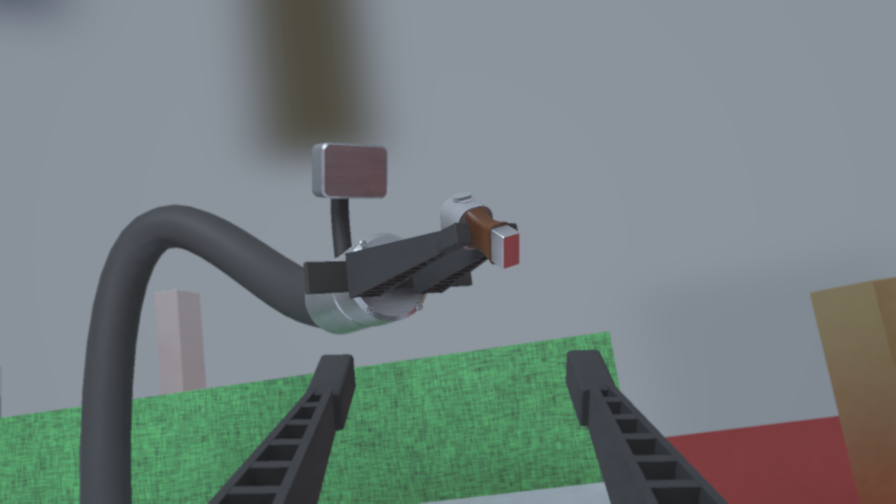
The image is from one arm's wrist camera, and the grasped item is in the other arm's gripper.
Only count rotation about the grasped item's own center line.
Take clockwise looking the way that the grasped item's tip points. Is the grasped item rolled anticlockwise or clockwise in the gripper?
Clockwise
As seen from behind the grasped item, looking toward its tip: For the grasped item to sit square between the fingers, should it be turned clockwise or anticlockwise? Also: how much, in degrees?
Anticlockwise, 15°
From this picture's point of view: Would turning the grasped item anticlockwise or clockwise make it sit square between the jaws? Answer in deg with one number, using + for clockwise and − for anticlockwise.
15
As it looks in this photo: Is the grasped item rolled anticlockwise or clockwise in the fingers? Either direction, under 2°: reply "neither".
Anticlockwise
